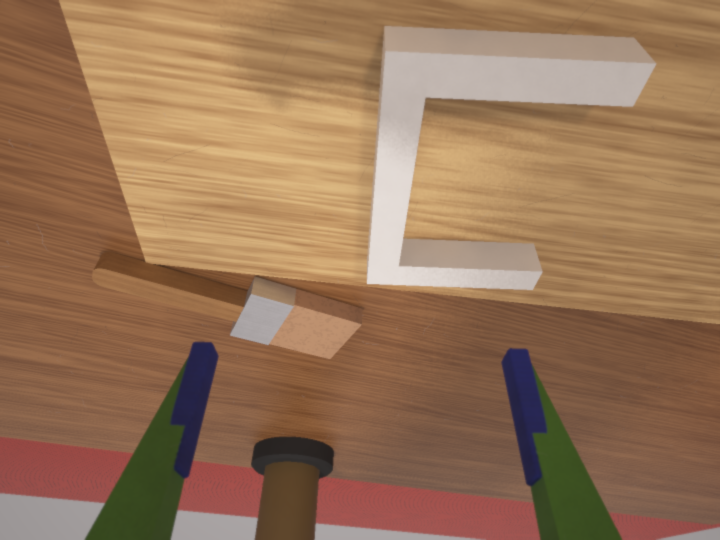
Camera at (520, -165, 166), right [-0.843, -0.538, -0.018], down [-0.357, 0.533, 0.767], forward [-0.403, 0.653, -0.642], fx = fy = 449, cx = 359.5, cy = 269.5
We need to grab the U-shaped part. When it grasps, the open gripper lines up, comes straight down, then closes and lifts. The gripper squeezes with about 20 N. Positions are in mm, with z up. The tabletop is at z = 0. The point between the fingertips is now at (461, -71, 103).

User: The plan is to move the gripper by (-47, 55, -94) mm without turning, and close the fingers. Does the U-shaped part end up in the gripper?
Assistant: No
